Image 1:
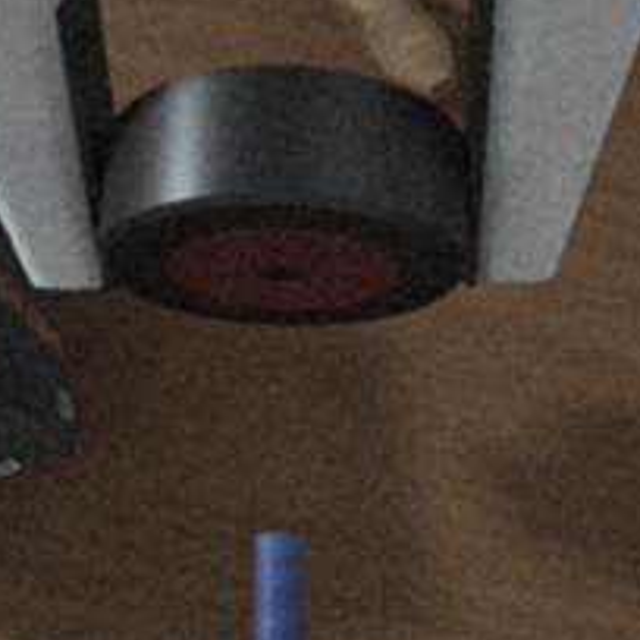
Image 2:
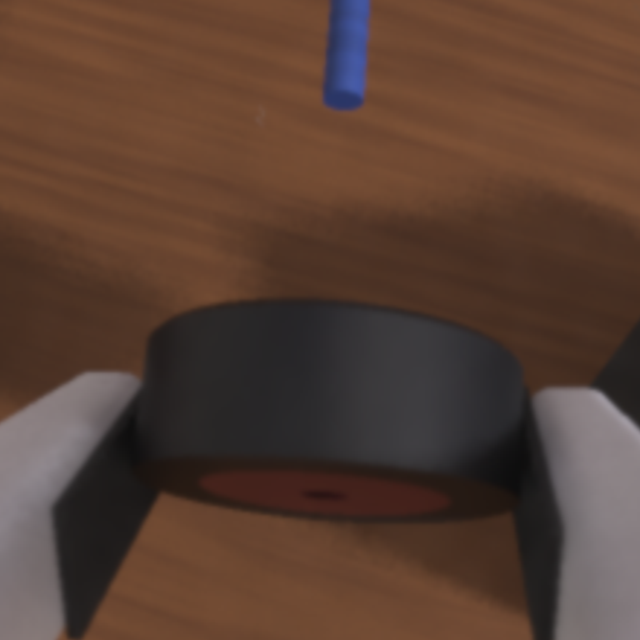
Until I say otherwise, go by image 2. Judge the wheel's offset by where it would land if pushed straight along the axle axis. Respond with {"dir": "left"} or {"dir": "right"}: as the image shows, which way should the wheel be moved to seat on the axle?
{"dir": "left"}

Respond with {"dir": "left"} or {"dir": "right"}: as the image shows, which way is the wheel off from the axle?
{"dir": "right"}

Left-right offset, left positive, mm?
-0.7 mm

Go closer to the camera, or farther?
Closer.

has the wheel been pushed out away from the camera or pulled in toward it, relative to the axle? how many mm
pushed out away from the camera, 3.4 mm
